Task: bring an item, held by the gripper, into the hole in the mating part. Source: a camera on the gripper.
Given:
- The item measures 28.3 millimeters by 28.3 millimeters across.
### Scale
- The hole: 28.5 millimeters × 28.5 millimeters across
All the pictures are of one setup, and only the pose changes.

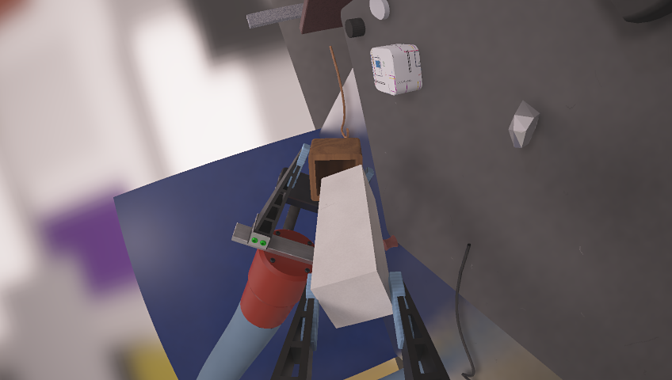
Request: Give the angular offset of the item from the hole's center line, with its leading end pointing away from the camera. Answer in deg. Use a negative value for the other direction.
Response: +2

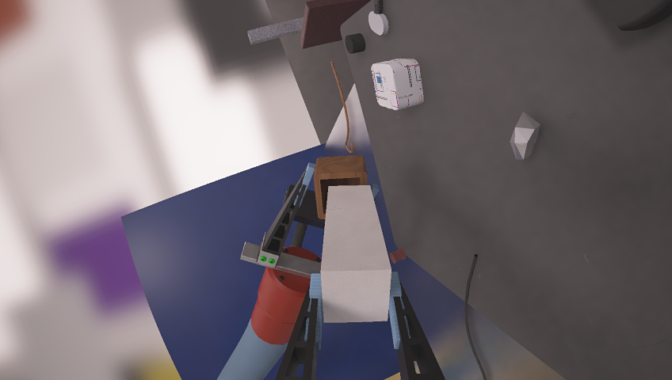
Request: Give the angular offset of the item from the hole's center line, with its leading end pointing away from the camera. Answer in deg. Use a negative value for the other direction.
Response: +8

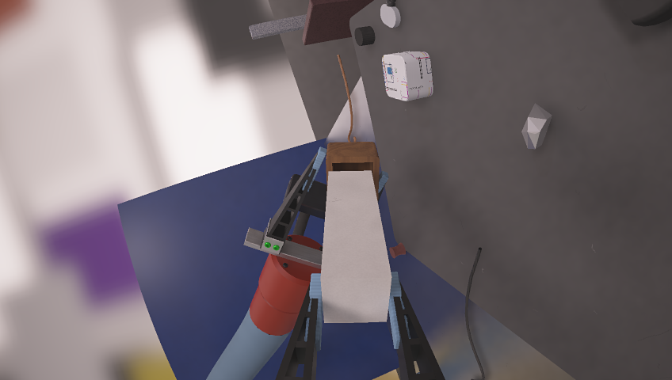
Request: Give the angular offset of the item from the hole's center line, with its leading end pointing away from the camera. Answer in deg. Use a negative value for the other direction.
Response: 0

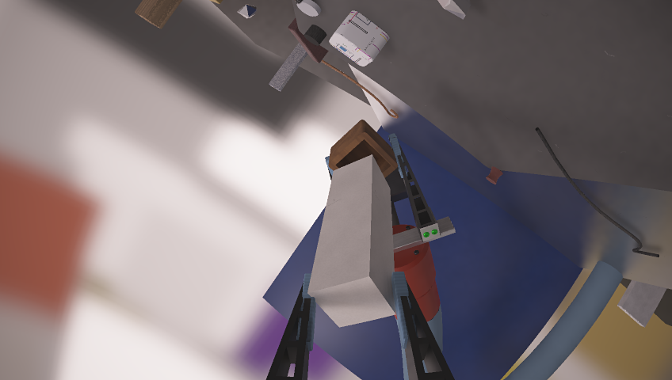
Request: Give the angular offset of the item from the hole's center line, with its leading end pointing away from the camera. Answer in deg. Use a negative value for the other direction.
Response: -4

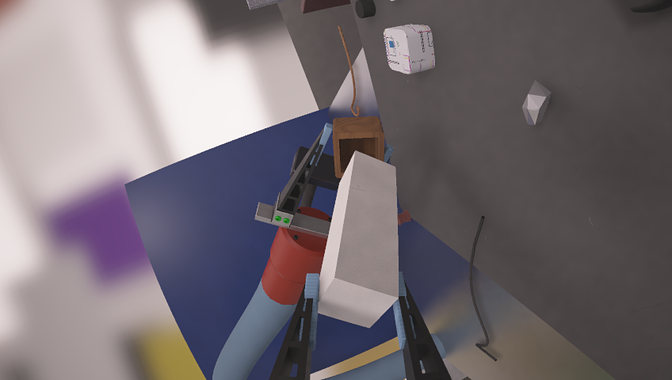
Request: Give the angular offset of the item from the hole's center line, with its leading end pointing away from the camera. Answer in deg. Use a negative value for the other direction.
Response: -1

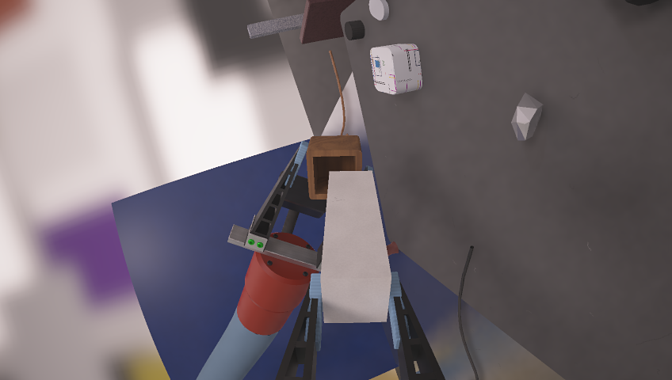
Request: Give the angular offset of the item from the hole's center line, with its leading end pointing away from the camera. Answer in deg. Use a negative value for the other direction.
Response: 0

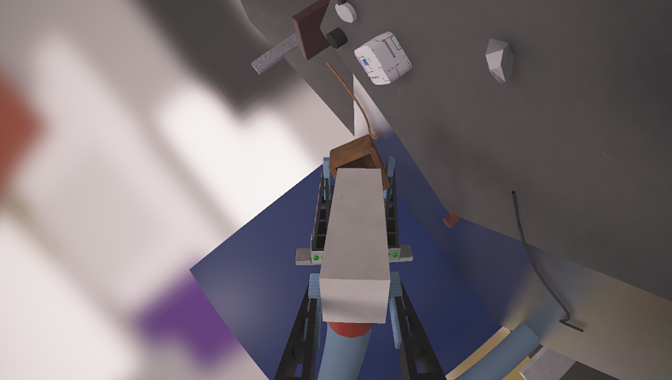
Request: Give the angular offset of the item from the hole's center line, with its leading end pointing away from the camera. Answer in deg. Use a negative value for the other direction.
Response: -1
